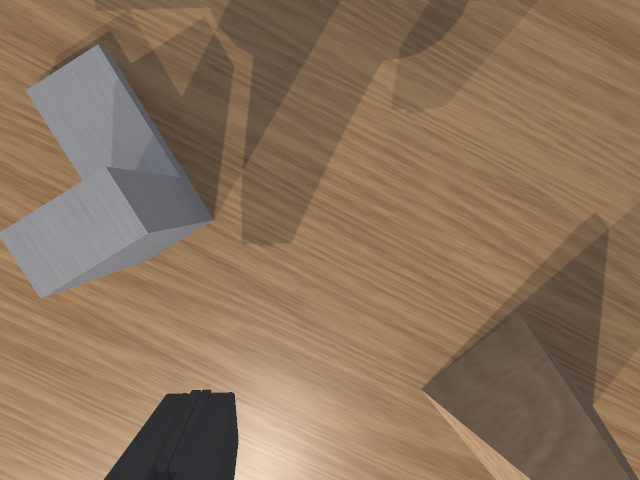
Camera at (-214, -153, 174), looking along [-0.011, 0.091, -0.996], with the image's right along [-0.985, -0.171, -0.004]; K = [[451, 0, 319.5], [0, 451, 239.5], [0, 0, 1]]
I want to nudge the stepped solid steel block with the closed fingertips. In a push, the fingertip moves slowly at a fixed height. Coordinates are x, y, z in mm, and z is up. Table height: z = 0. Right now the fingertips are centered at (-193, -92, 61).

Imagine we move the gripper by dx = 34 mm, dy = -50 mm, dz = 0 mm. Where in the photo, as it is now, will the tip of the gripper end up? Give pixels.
(99, 203)

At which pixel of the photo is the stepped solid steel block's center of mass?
(123, 196)

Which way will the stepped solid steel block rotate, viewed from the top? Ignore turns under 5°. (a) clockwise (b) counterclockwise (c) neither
b

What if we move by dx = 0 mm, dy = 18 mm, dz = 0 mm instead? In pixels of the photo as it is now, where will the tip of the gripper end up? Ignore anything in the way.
(194, 477)

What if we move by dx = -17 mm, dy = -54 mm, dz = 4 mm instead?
(303, 222)
